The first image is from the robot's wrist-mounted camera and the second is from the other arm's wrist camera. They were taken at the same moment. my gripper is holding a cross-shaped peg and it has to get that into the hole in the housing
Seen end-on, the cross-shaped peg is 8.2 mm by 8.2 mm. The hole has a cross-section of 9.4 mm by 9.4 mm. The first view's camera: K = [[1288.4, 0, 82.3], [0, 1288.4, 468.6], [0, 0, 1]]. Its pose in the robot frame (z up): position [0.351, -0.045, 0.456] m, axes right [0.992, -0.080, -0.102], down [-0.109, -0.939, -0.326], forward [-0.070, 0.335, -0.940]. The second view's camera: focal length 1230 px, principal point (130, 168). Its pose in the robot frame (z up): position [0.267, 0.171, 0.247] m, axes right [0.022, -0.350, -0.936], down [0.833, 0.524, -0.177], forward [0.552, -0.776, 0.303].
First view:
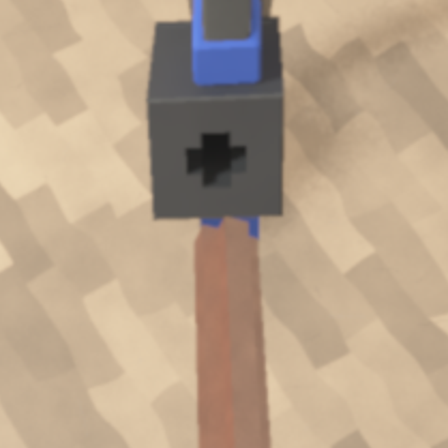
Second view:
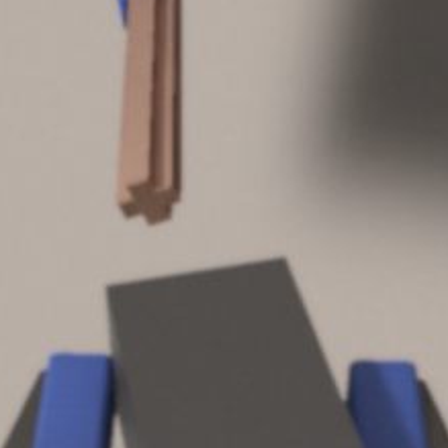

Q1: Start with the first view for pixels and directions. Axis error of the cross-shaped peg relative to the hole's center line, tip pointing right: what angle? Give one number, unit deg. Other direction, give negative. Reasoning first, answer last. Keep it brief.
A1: Tip at (225, 238)
30 mm back along its center line: (232, 400)
If it were straight, that would be at (224, 364)
The difference has a component of 9.1 px right
At about 8.07 px/mm, that's 9.1 / 8.07 = 1.1 mm
Its rear end leans asin(1.1 / 30) = 2° that way, so its tip points left
Final answer: -2
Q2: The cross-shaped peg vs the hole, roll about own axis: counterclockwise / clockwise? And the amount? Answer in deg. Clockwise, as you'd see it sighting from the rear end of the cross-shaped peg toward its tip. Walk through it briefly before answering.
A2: Across its tip, its midline runs from (198, 231) to (252, 245)
Matched to the hole, that would run from (196, 239) to (255, 237)
So it's rolled about 22° clockwise
Final answer: 22 deg clockwise
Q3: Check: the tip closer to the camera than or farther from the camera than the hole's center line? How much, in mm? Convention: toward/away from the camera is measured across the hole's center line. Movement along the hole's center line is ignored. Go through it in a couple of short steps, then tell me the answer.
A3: The first view: tip at (225, 238), hole at (216, 160)
The second view: tip at (148, 203), hole at (196, 330)
Let g be the gap along the axis, d the offset away from the first view's camera, and s the offset to the right in the first view
s ≈ 1.6 mm
In the first view it looks 10.7 mm out along the axis: 0.46 g + 0.89 d - 0.01 s = 10.7
In the second view it looks 18.1 mm out along the axis: 0.75 g - 0.1 d - 0.65 s = 18.1
Solving: g = 25.4 mm, d = -1.1 mm
Final answer: 1.1 mm closer
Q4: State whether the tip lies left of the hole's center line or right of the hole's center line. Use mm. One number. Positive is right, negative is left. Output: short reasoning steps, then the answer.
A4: Tip at (225, 238), hole at (216, 160)
Gap along the axis ≈ 25.3 mm
Pushed straight in, it lands at (226, 154)
Its miss has a component of 10.1 px right
Scale that way ≈ 6.46 px/mm
Offset = 10.1 / 6.46 = 1.6 mm
Final answer: 1.6
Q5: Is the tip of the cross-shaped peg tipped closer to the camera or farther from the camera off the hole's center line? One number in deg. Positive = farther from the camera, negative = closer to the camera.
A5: -12
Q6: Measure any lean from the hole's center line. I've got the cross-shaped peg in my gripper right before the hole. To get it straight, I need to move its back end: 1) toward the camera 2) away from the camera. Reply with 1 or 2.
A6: 1
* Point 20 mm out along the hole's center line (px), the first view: (214, 225)
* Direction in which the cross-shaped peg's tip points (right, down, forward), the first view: [0.04, -0.79, 0.61]
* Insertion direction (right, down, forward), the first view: [0.09, -0.65, 0.76]
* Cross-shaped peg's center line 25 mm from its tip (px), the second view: (151, 97)
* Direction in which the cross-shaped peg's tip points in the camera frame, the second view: [-0.03, 0.62, -0.78]
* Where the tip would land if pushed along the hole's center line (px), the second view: (188, 341)
